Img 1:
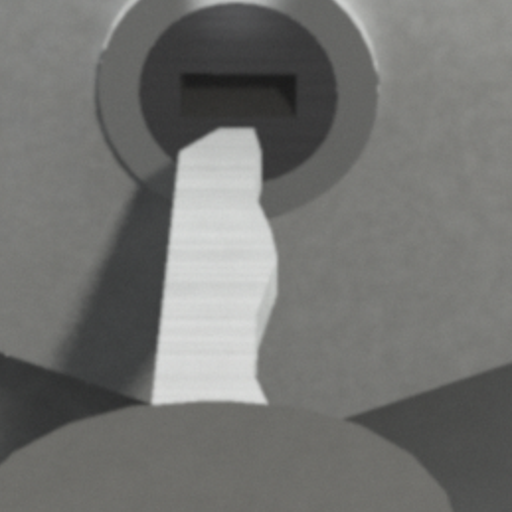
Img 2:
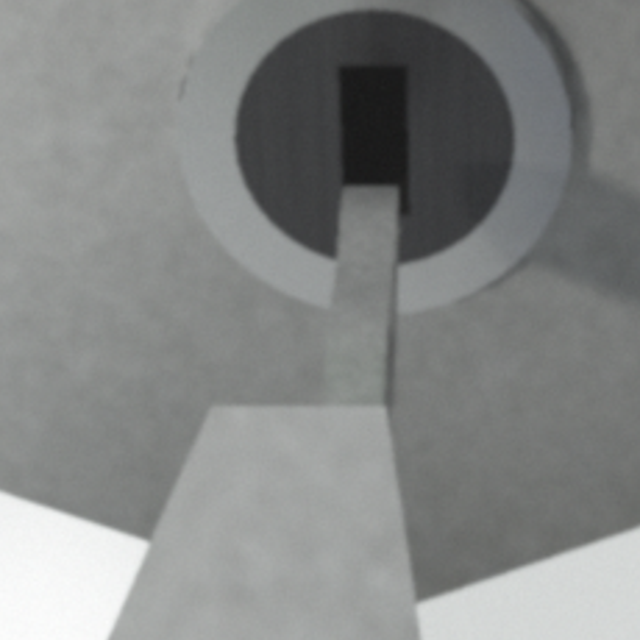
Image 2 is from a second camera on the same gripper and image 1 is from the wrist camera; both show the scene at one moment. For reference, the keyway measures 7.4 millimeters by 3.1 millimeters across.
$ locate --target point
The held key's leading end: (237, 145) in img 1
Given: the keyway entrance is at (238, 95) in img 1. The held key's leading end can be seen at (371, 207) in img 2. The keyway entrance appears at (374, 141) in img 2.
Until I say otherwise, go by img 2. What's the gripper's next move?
It's lined up and straight, so slide it straight in.
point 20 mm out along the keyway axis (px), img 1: (226, 259)
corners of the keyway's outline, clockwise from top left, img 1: (179, 73), (296, 73), (296, 117), (181, 117)
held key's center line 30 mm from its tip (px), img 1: (217, 426)
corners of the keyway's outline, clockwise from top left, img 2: (338, 65), (407, 65), (409, 214), (343, 214)
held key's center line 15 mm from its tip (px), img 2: (359, 388)
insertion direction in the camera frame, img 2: [0.01, -0.64, 0.76]
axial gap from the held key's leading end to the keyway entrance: 6 mm
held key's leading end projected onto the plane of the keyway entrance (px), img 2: (375, 138)
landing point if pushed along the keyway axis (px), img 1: (240, 96)

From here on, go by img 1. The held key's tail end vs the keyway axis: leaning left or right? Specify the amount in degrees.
0 degrees
